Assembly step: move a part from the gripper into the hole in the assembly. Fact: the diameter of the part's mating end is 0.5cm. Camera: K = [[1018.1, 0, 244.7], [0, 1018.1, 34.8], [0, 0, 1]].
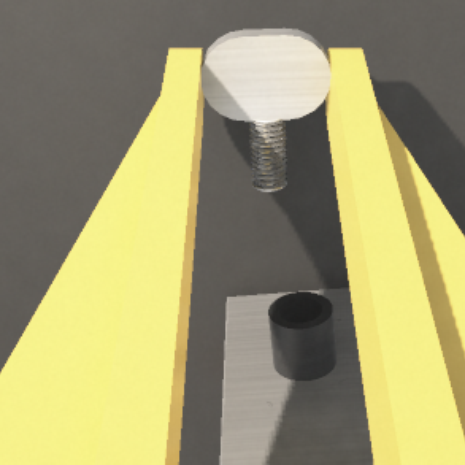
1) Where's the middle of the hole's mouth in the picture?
(300, 309)
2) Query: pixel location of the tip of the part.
(269, 183)
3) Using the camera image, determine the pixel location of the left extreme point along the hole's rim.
(278, 311)
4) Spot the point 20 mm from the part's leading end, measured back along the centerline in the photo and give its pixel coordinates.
(264, 46)
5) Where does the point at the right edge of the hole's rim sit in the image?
(322, 308)
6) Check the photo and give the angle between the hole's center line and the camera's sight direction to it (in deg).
56 degrees
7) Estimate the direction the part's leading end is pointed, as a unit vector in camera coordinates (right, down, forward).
[0.04, 0.94, 0.34]
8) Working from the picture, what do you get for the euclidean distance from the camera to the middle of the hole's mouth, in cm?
14.6 cm
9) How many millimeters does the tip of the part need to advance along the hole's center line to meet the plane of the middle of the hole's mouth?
17.7 mm
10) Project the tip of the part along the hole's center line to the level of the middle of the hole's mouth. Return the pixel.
(280, 295)
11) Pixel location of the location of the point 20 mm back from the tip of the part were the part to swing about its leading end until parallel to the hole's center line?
(256, 45)
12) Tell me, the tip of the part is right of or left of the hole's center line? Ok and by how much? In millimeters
left, 2.6 mm
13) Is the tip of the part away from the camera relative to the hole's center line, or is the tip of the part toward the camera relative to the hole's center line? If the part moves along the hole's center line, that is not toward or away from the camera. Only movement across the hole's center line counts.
away
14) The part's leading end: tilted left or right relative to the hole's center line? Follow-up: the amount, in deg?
left, 3 degrees
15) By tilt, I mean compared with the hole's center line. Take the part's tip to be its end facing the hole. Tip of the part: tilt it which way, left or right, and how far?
3° to the right
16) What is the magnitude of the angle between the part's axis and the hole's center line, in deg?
3 degrees
